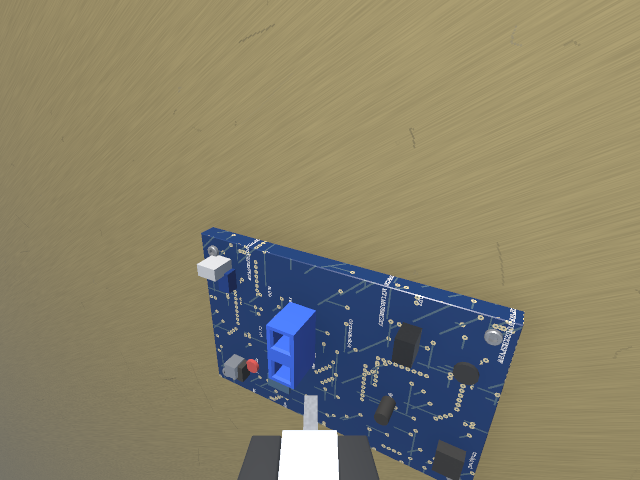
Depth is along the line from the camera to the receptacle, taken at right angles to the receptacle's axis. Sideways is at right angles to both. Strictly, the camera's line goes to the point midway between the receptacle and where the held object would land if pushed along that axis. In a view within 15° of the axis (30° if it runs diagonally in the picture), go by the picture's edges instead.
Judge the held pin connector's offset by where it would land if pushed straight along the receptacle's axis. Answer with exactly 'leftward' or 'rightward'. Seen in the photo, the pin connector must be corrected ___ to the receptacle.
leftward
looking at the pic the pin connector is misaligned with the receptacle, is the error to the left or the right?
to the right
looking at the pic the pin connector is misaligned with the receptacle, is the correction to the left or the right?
to the left
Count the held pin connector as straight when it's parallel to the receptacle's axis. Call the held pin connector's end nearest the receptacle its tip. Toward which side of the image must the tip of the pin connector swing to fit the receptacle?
Right
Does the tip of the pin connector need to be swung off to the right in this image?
Yes.
